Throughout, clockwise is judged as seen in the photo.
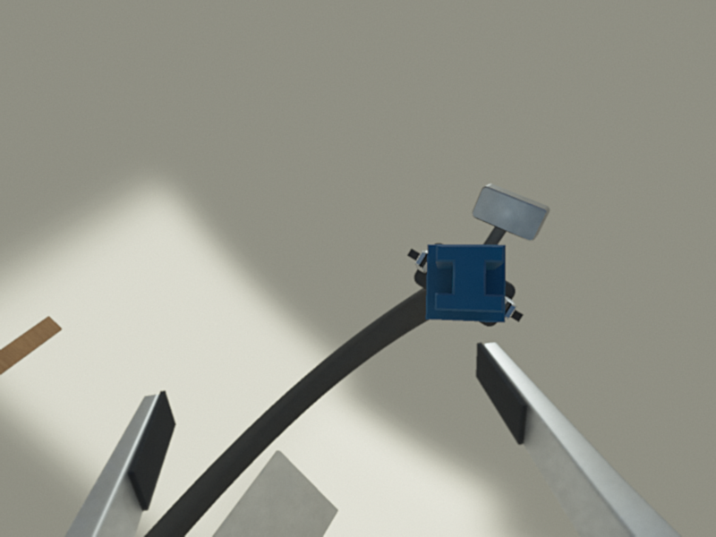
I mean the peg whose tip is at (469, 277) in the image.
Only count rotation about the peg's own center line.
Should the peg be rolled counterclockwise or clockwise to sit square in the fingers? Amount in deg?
Clockwise, 30°
